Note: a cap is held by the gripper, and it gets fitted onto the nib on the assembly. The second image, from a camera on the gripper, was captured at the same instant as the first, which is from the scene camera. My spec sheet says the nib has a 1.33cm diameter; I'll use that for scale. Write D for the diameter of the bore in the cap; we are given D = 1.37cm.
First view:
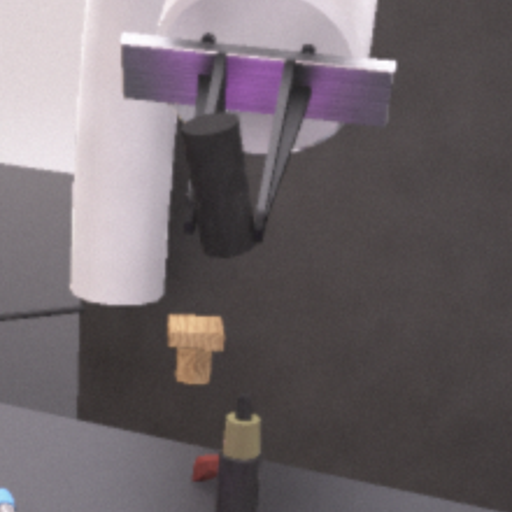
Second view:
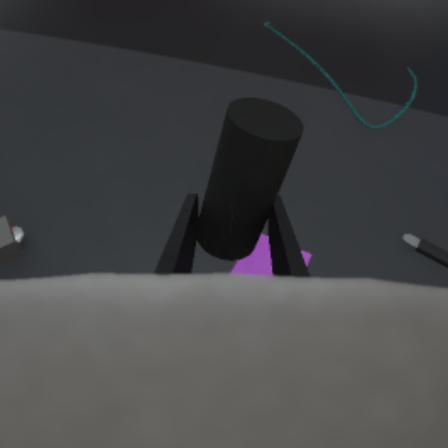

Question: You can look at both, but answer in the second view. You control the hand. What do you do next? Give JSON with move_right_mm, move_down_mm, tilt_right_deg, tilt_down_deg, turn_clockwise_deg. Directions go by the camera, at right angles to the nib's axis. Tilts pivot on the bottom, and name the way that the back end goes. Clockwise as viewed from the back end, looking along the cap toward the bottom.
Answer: {"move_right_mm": -7.3, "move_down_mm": 32.3, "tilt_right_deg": -11, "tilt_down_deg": 12, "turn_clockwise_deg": 0}
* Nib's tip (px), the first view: (245, 395)
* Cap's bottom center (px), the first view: (229, 246)
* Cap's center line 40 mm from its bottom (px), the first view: (209, 124)
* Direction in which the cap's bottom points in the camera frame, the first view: [0.16, 0.82, 0.56]
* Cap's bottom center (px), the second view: (226, 236)
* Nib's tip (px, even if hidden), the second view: (203, 377)
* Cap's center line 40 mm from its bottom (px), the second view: (265, 118)
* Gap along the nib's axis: 61.0 mm
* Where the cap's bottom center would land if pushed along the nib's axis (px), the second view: (222, 304)
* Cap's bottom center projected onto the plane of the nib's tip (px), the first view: (216, 425)

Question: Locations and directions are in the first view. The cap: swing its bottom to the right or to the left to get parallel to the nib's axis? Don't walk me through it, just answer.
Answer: Left

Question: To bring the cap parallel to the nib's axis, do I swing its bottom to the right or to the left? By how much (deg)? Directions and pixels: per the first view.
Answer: Left, 12°

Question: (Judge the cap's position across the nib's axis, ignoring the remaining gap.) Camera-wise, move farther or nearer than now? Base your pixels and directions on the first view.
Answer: Farther

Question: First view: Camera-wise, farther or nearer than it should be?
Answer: Nearer
